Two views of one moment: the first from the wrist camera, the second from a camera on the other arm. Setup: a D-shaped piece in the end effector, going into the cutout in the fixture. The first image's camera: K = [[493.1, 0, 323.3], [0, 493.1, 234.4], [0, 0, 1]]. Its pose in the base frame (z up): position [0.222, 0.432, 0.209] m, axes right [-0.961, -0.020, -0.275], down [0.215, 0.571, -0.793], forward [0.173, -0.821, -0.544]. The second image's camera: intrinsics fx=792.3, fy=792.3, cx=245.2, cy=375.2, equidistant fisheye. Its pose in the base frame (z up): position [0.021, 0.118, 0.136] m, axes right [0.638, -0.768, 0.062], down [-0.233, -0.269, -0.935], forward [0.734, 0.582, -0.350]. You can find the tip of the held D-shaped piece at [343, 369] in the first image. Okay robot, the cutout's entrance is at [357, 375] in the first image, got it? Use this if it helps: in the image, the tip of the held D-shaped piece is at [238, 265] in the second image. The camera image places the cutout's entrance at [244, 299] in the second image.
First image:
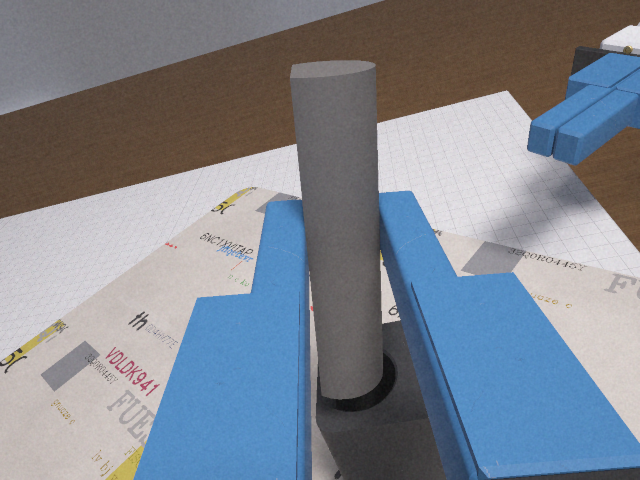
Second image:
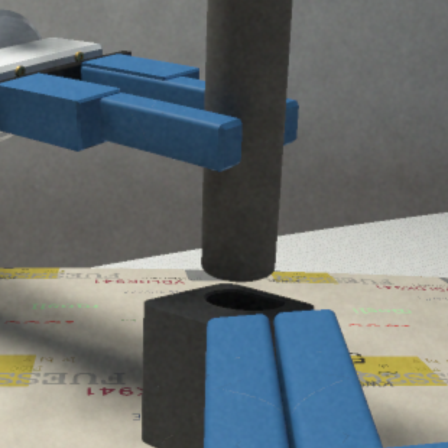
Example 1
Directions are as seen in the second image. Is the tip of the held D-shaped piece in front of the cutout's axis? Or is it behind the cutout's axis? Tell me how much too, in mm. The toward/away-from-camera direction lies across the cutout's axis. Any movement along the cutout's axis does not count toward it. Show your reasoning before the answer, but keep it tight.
The second image: bottom at [238, 265], cutout at [244, 299]
The first image: bottom at [343, 369], cutout at [357, 375]
Let g be the gap along the axis, d the offset away from the second image's camera, and s the offset to the right in the second image
s ≈ -3.3 mm
In the second image it looks 13.3 mm out along the axis: 0.97 g + 0.26 d = 13.3
In the first image it looks -3.9 mm across the axis (right is positive): -0.91 d - 0.42 s = -3.9
Solving: g = 12.2 mm, d = 5.8 mm
=> behind, 5.8 mm
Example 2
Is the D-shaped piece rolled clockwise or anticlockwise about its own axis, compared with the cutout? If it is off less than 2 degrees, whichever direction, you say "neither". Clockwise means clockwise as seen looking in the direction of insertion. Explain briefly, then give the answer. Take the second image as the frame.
Across its bottom, its midline runs from [209, 254] to [268, 276]
Matched to the cutout, that would run from [211, 253] to [266, 277]
So it's rolled about 5° anticlockwise
=> anticlockwise
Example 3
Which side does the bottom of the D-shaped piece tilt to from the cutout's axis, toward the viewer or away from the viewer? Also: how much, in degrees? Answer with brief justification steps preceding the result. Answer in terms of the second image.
If it were straight, the D-shaped piece would be seen about 77° from end-on
It's seen about 63° from end-on
Its back end leans 77 - 63 = 14° toward the viewer, so its bottom points away from the viewer
=> away, 14 degrees
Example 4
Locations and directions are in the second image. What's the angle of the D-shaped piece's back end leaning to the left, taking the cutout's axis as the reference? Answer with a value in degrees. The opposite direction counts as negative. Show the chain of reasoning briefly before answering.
Bottom at [238, 265]
50 mm back along its center line: [243, 143]
If it were straight, that would be at [246, 138]
The difference has a component of 2.0 px to the left
At about 2.68 px/mm, that's 2.0 / 2.68 = 0.7 mm
Its back end leans asin(0.7 / 50) = 1° that way, so its bottom points to the right
=> 1
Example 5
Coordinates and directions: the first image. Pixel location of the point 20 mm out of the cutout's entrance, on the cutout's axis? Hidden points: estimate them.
[344, 341]
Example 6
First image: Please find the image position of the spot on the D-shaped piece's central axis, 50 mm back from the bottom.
[334, 250]
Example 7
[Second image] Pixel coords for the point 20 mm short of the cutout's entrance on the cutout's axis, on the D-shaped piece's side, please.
[247, 249]
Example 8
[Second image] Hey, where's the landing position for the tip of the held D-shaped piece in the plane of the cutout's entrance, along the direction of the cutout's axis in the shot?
[236, 294]
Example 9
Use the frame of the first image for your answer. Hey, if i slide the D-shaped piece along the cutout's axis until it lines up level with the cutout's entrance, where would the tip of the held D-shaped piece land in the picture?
[351, 390]
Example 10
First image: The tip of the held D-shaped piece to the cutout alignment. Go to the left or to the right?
right
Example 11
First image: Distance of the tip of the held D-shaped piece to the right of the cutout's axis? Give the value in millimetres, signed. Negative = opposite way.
-4.0
